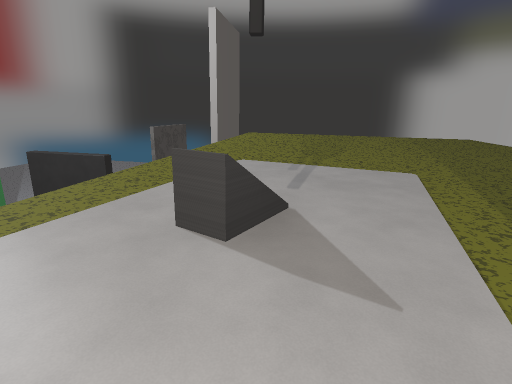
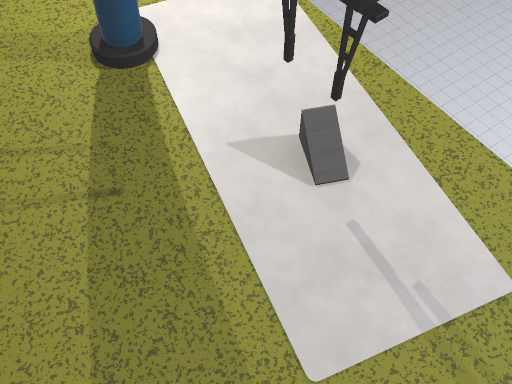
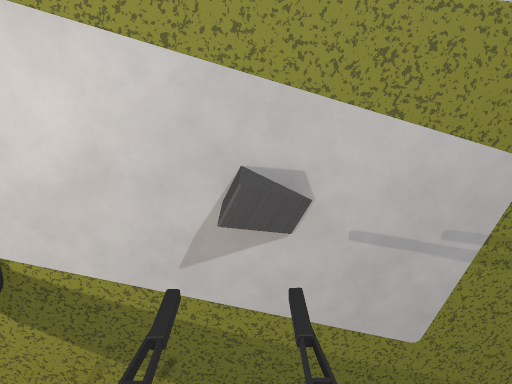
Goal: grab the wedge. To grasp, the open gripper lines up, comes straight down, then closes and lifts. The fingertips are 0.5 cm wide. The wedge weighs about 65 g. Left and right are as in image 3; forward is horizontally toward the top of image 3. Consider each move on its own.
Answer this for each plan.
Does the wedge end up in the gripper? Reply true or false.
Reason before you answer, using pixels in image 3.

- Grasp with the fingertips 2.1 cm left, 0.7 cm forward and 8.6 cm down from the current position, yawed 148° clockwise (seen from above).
Open fingertips: (185, 232) and (246, 197)
Their height above the table: 2.6 cm
Way in: a finger hits the wedge at (244, 201).
Answer: false

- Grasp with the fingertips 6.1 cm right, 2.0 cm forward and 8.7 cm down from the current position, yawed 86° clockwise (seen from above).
Open fingertips: (312, 165) and (313, 233)
Their height above the table: 2.6 cm
Way in: clear.
Between the pads: nothing. They close 1.8 cm short of it.
Answer: false

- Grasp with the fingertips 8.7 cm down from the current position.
Open fingertips: (203, 222) and (276, 222)
Their height above the table: 2.5 cm
Way in: clear.
The fingers overlap it by 1.4 cm from their tips.
They meet a corner or a slope.
That's too steep for friction to hold.
Answer: false
